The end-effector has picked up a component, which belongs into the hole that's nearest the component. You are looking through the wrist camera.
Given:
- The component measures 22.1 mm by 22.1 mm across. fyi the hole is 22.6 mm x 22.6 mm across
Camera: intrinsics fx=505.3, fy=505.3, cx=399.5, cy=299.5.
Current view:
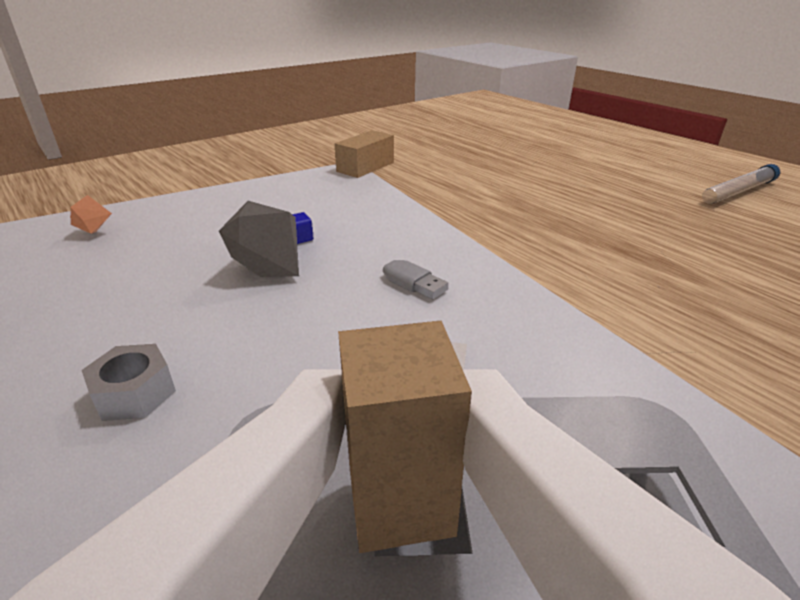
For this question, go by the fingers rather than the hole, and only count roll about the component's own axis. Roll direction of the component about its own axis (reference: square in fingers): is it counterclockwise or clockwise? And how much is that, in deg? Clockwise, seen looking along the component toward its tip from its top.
10.2° counterclockwise
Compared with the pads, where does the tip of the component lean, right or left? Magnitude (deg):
0.0°
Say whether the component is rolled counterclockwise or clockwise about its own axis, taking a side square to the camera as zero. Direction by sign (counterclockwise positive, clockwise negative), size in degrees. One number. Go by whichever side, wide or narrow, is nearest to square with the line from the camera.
10.2
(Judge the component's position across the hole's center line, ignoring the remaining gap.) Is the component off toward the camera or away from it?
toward
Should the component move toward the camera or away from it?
away
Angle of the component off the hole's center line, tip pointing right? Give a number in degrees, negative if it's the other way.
0.6
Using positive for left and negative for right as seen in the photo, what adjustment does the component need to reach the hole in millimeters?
-5.1 mm
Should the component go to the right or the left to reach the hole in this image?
The right
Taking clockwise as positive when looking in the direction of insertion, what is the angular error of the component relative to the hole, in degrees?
-8.3°
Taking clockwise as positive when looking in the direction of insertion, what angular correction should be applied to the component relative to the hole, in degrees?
8.3°
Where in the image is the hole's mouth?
(420, 510)
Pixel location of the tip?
(399, 501)
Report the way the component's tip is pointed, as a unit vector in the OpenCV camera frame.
[0.00, 0.84, 0.55]
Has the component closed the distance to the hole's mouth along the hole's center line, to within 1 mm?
No
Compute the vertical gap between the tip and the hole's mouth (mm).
4.7
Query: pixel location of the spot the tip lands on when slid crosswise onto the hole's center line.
(421, 498)
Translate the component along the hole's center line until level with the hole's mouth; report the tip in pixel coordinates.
(399, 513)
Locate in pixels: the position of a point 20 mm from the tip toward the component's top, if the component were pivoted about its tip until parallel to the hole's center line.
(400, 446)
